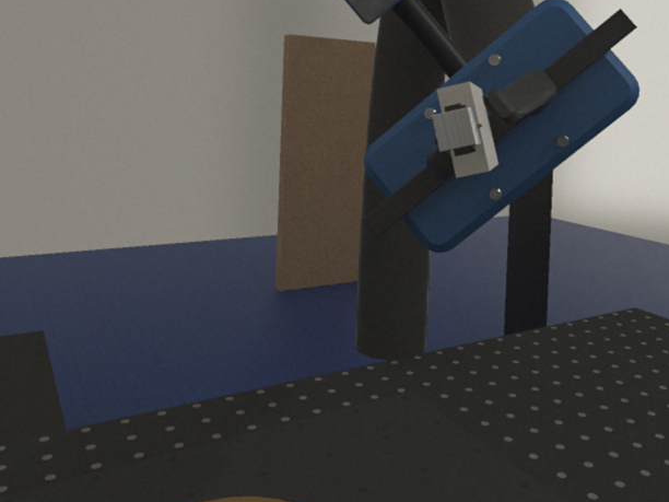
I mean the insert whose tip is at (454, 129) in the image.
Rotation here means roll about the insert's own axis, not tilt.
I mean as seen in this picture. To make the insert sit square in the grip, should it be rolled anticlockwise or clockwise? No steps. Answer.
anticlockwise
